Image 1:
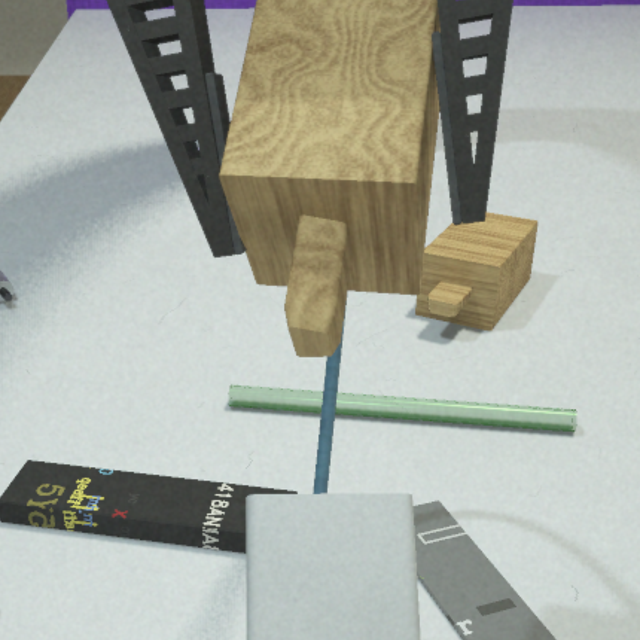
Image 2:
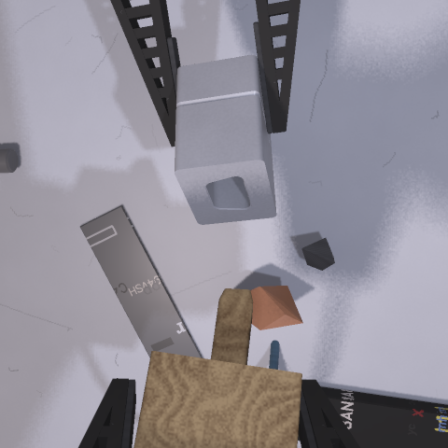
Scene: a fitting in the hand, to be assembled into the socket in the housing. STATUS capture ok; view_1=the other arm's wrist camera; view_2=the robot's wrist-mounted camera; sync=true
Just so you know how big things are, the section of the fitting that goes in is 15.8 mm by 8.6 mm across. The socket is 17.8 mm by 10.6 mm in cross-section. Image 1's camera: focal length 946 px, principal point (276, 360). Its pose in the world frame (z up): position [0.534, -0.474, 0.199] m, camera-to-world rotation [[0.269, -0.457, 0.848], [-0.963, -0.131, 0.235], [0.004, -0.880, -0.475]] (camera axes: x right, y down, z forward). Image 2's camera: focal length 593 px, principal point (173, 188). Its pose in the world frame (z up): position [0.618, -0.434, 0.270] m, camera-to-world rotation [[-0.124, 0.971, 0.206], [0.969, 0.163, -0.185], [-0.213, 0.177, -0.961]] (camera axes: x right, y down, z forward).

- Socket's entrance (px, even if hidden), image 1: (324, 514)
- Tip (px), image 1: (311, 343)
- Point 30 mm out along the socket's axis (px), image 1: (320, 340)
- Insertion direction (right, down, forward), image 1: [0.01, 0.94, -0.34]
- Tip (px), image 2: (237, 295)
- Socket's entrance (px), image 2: (228, 195)
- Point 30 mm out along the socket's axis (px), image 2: (231, 294)
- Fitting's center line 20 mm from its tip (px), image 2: (227, 374)
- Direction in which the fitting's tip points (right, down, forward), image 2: [0.17, -0.88, 0.44]
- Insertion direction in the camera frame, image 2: [0.02, -0.85, 0.53]
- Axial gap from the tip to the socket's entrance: 2.99 cm
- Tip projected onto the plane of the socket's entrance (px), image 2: (234, 196)
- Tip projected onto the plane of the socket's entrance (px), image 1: (315, 516)
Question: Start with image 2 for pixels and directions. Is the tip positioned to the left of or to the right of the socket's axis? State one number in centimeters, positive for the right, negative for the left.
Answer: 0.17
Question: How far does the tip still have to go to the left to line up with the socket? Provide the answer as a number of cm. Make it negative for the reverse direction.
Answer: 0.17
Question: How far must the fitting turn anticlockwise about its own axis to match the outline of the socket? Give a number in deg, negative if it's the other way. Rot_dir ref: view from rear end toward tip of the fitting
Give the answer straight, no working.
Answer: 9.1
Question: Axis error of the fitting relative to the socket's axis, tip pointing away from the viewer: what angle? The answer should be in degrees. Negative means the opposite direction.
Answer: -4.3
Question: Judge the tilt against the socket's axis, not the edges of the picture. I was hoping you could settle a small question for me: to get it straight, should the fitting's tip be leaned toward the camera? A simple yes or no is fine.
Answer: No
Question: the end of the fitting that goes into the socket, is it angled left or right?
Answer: right
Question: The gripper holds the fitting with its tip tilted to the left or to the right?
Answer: The tip is tilted to the right.
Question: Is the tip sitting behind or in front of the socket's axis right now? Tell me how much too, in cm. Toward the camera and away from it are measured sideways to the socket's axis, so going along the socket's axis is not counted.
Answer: Behind, 0.10 cm
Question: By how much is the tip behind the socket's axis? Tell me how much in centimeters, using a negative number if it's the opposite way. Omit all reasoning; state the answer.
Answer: 0.10
